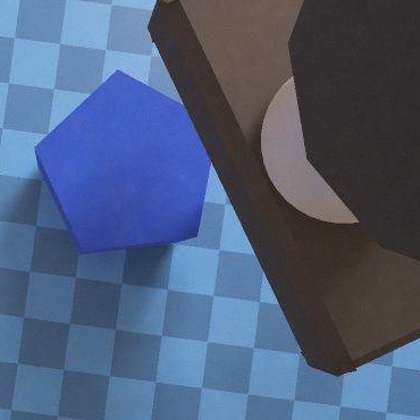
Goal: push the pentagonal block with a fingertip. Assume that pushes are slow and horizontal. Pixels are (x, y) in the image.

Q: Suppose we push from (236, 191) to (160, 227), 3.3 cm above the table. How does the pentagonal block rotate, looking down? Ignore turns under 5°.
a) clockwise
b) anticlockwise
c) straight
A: a
